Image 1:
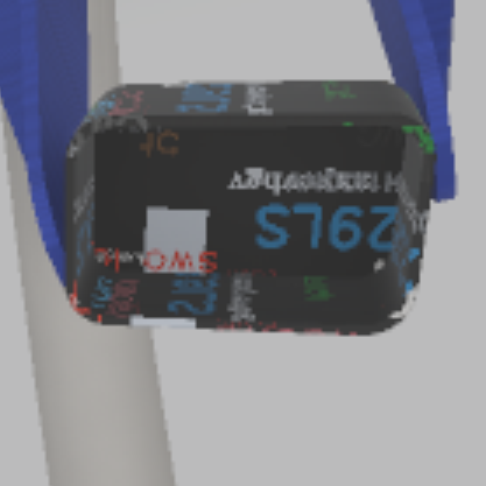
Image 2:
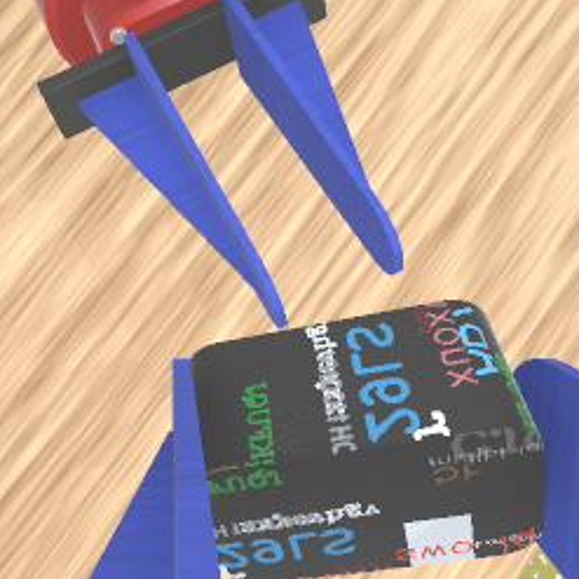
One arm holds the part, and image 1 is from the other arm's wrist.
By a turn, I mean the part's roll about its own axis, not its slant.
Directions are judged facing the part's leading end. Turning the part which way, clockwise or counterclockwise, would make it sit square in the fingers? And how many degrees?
16.2 degrees counterclockwise
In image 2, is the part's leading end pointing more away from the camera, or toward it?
away
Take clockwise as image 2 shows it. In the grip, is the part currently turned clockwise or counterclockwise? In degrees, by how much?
16.2 degrees counterclockwise
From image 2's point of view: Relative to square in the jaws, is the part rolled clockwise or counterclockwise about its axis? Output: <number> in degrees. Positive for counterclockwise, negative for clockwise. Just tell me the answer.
16.2
